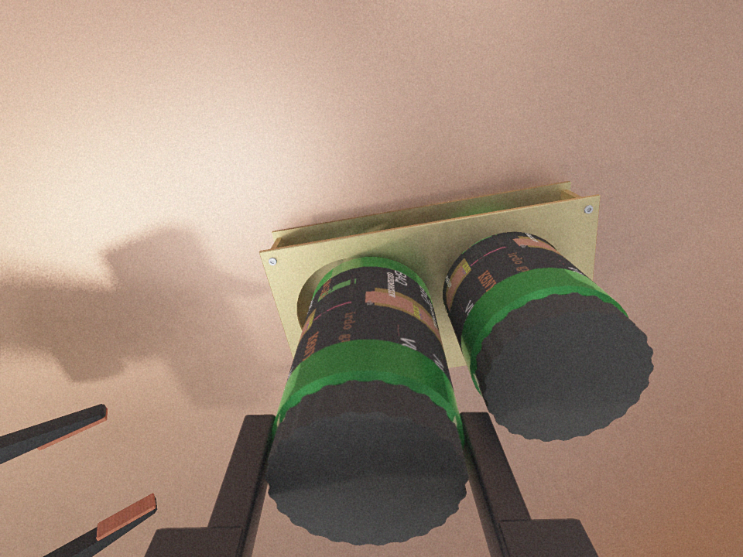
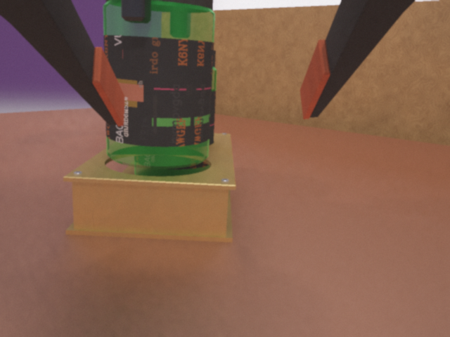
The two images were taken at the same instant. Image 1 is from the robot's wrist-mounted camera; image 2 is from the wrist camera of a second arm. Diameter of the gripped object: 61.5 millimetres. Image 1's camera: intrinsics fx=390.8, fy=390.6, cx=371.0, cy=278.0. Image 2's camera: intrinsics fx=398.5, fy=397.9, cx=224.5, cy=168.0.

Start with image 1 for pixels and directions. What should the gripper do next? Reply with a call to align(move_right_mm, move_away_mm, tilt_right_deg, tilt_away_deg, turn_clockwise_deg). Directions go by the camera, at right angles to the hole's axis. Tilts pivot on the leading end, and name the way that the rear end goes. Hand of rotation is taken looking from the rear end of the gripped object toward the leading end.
align(-7.6, 3.0, 2, -1, 0)
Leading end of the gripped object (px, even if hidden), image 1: (371, 310)
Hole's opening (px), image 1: (357, 312)
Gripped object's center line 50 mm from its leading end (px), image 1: (369, 375)
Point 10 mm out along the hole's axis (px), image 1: (356, 323)
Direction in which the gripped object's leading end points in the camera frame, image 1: [0.02, -0.45, 0.89]
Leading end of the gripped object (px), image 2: (158, 155)
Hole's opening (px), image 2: (159, 162)
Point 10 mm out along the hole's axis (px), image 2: (159, 146)
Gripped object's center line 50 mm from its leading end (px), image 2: (159, 72)
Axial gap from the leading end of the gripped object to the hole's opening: 2.3 mm
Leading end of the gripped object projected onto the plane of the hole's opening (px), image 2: (158, 159)
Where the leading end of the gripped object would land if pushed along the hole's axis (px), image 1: (371, 308)
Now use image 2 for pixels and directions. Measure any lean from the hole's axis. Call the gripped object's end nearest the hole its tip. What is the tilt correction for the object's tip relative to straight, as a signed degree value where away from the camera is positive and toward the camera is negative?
-2°
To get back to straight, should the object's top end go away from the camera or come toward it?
Away
